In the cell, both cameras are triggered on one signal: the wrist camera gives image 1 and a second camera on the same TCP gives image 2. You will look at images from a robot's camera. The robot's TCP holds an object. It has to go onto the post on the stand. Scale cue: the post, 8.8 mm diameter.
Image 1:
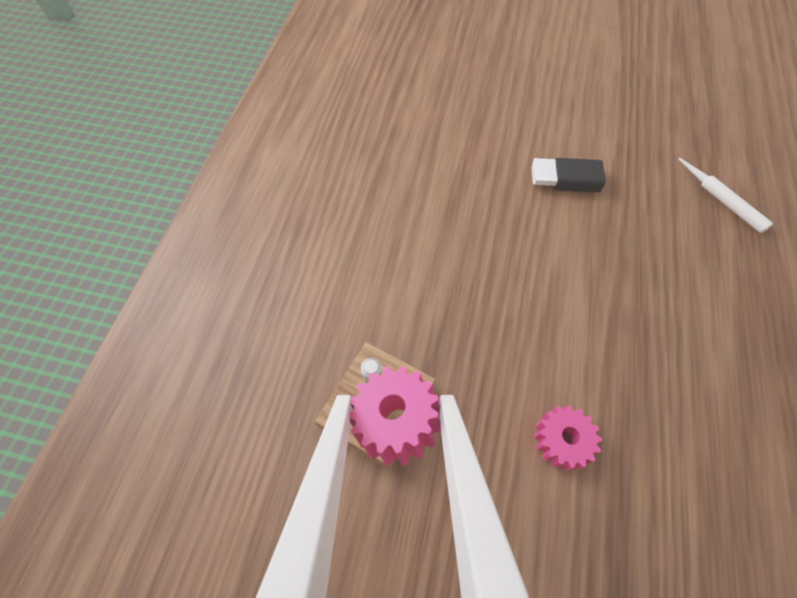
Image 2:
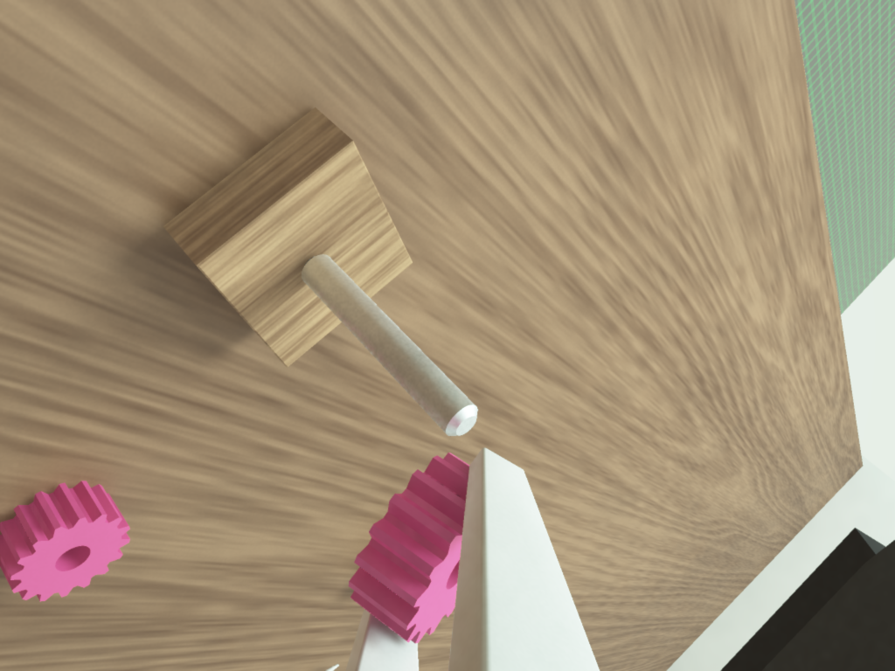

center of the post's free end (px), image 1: (371,366)
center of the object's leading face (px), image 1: (398,421)
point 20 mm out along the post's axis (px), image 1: (368,349)
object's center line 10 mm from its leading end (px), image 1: (393,410)
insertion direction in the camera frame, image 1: [0.00, 0.45, 0.89]
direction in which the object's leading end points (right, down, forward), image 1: [0.17, 0.60, 0.78]
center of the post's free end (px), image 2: (466,425)
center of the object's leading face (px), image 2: (405,526)
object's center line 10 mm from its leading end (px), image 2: (448,557)
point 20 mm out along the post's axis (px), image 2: (528,490)
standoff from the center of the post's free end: 15 mm
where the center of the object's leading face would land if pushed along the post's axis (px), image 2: (359,471)
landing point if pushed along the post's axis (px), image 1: (398,430)
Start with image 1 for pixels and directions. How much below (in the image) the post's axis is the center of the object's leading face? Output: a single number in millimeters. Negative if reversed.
+26
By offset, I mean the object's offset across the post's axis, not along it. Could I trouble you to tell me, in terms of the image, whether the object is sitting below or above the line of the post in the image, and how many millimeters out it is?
Below, 26 mm
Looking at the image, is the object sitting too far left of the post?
No
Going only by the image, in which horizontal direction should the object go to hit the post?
Leftward
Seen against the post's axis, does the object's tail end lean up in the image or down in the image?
up
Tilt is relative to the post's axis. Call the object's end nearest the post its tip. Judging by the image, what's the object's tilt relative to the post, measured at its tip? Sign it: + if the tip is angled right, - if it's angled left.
10°
